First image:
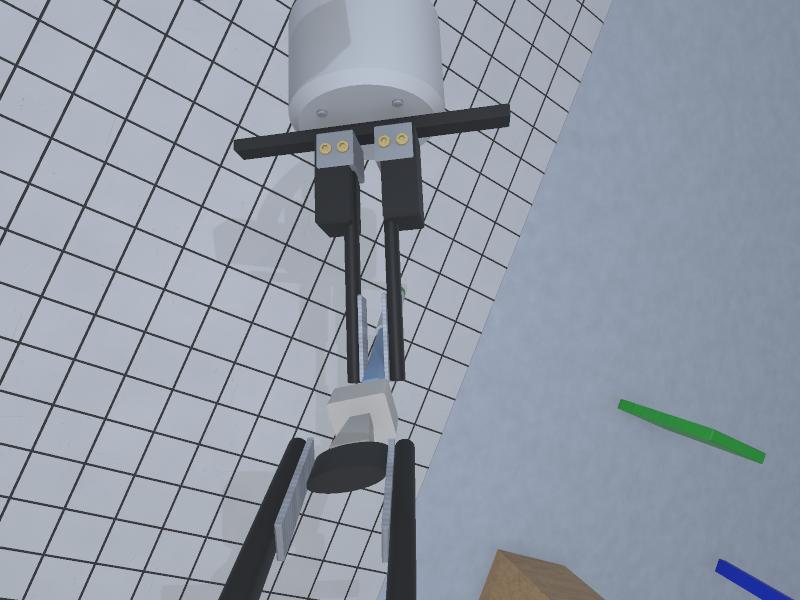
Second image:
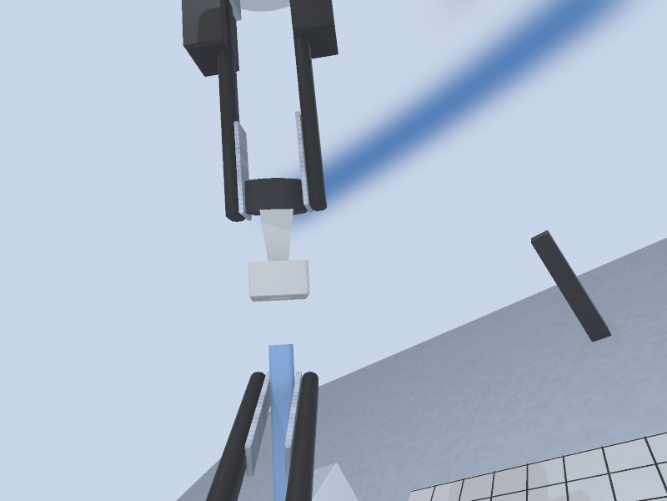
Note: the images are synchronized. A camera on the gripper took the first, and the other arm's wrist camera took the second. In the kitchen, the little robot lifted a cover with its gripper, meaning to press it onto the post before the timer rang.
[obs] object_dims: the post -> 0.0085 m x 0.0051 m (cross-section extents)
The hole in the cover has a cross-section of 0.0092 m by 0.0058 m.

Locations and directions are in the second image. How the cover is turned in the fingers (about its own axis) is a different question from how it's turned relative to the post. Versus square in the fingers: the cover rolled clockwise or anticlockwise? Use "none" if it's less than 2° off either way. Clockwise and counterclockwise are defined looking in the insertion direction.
Anticlockwise
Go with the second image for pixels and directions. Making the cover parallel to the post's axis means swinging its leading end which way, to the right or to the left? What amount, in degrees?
0°
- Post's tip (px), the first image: (371, 385)
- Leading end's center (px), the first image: (366, 404)
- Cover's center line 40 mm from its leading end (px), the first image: (348, 470)
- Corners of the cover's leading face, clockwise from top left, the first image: (332, 388), (387, 377), (399, 419), (345, 430)
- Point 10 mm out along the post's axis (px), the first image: (368, 396)
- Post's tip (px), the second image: (280, 344)
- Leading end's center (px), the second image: (279, 298)
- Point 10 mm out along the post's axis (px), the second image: (279, 315)
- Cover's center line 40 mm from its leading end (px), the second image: (275, 192)
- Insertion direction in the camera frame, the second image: [0.06, 0.98, -0.21]
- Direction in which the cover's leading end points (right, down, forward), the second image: [0.07, 0.98, -0.21]
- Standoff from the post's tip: 16 mm
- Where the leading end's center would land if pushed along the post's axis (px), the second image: (281, 344)
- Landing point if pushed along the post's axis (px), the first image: (371, 384)
